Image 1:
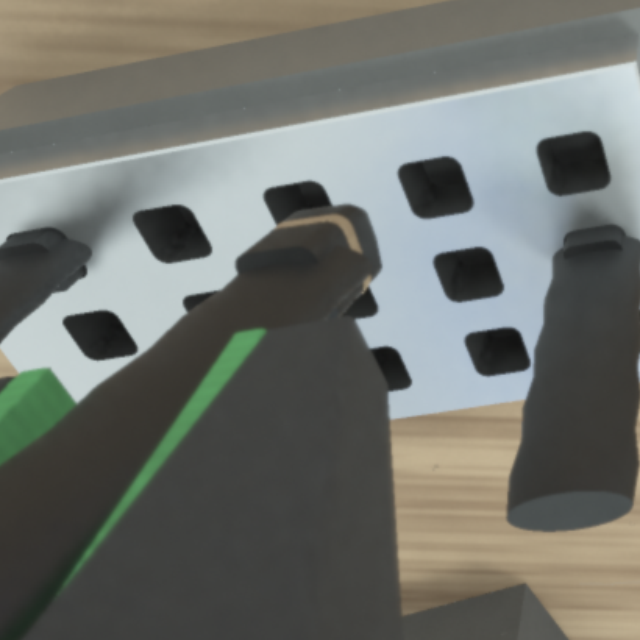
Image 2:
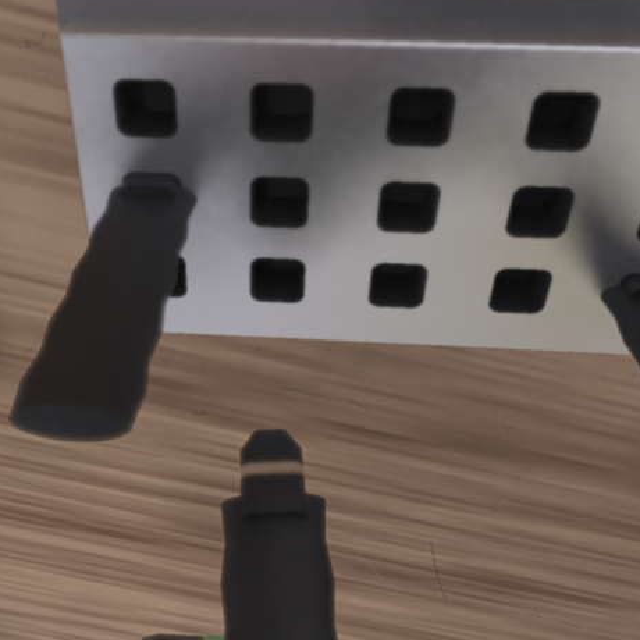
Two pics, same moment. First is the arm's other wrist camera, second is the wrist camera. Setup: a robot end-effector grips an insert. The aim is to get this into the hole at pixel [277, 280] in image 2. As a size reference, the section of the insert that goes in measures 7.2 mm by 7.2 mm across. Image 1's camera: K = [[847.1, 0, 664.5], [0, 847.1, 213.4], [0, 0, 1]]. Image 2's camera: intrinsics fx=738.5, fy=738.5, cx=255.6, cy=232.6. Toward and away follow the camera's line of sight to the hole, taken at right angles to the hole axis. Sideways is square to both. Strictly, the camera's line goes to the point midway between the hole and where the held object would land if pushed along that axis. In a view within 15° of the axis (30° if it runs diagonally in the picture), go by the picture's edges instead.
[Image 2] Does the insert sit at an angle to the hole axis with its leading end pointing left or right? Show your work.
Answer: Leading end at [269, 438]
20 mm back along its center line: [278, 609]
If it were straight, that would be at [259, 595]
The difference has a component of 21.0 px right
At about 10.0 px/mm, that's 21.0 / 10.0 = 2.1 mm
Its tail end leans asin(2.1 / 20) = 6° that way, so its leading end points left
So: Left

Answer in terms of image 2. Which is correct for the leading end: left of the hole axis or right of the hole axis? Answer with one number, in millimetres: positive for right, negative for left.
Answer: 0.5

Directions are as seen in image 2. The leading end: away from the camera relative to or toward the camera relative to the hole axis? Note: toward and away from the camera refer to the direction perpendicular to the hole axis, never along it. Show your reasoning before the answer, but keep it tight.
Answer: Image 2: leading end at [269, 438], hole at [277, 280]
Image 1: leading end at [352, 229], hole at [436, 188]
Let g be the gap along the axis, d the offset away from image 2's camera, and s the offset to the right in image 2
s ≈ 0.5 mm
In image 2 it looks 19.2 mm out along the axis: 0.6 g + 0.8 d = 19.2
In image 1 it looks 6.5 mm out along the axis: 0.53 g - 0.67 d + 0.52 s = 6.5
Solving: g = 21.6 mm, d = 7.8 mm
So: Away

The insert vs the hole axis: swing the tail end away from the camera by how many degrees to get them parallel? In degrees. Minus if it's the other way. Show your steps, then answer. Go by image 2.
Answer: If it were straight, the insert would be seen about 48° from end-on
It's seen about 56° from end-on
Its tail end leans 56 - 48 = 8° away from the camera, so its leading end points toward the camera
So: -8

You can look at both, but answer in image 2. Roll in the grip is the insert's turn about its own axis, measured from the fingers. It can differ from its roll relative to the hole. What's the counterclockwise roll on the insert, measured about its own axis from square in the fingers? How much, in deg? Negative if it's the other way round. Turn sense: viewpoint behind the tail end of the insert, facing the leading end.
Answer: 0

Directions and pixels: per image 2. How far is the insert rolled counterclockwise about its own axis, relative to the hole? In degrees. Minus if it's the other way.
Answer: 1

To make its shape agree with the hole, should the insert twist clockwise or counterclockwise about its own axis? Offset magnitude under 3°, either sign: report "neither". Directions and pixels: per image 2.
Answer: neither

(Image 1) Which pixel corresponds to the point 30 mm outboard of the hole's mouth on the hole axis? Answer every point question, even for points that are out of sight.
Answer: [358, 354]

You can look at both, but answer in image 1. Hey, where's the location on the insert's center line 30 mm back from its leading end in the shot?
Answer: [122, 441]

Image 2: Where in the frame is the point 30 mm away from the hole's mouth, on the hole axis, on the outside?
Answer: [265, 448]

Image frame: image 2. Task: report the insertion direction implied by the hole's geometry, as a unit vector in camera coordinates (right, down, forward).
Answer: [0.07, -0.54, 0.84]

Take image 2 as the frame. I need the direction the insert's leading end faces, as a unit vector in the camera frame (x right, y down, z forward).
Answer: [-0.03, -0.65, 0.76]

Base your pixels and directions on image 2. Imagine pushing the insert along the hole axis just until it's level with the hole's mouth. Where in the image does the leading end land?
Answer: [277, 324]

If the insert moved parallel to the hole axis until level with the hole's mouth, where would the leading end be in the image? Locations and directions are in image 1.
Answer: [412, 129]

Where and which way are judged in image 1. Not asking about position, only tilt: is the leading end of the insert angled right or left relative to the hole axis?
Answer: Right

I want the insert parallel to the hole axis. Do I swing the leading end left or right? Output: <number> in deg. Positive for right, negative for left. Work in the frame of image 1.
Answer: -10
